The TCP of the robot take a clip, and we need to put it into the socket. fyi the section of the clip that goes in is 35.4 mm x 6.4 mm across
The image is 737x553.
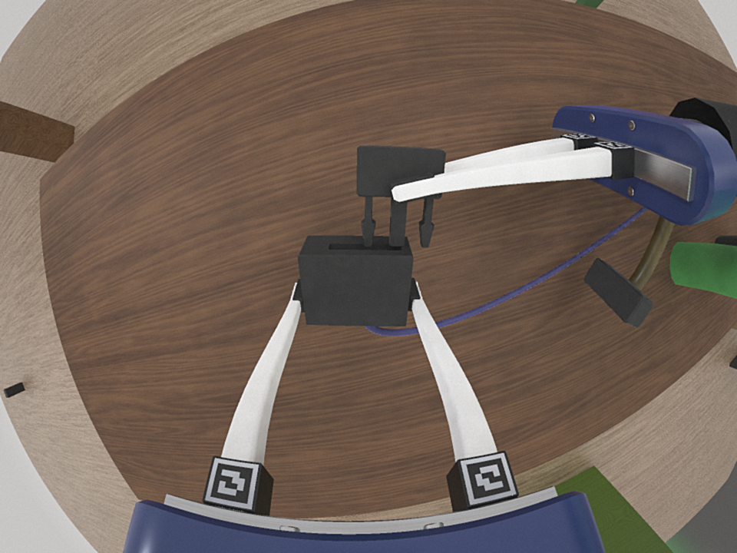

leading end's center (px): (396, 244)
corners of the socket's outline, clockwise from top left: (329, 243), (400, 244), (402, 250), (327, 249)
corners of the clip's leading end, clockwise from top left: (364, 241), (426, 242), (428, 247), (364, 246)
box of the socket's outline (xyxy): [327, 243, 402, 250]
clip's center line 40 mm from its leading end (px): (400, 164)
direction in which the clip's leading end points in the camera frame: [-0.01, 0.86, 0.52]
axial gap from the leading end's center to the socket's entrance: 0.7 mm
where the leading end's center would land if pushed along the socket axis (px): (396, 245)

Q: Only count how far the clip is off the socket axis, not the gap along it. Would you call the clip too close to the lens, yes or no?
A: No

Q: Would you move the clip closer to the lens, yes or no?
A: Yes

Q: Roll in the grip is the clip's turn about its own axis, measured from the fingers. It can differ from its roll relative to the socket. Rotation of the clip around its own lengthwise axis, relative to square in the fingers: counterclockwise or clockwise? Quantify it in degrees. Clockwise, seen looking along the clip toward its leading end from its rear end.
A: 0°

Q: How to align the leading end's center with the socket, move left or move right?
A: left

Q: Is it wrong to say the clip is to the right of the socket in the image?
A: No
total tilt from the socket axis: 0°
